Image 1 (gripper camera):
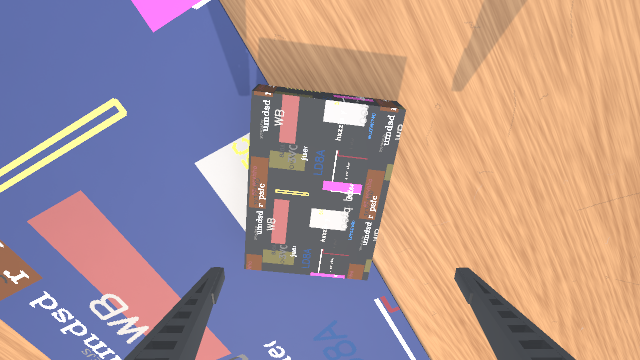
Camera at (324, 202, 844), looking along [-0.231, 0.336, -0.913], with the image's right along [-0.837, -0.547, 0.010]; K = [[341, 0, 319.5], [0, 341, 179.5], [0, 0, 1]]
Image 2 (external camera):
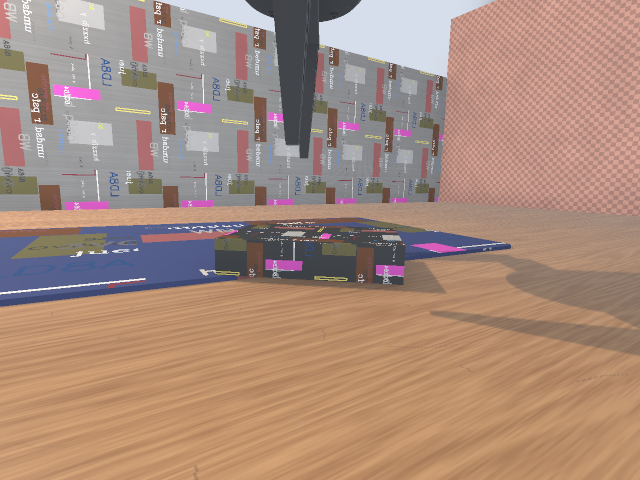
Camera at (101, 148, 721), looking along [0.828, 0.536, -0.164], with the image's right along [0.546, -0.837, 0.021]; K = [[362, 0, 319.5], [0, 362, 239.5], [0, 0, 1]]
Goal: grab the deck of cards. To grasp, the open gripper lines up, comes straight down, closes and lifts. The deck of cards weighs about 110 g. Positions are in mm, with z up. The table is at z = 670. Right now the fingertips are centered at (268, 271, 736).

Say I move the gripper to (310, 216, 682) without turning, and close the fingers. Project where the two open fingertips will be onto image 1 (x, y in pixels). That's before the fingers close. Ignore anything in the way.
(223, 72) and (422, 74)

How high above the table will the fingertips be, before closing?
12 mm

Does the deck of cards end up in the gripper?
No.

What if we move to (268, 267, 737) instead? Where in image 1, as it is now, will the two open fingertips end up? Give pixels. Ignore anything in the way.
(227, 268) and (462, 269)

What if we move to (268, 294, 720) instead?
(210, 284) and (409, 284)
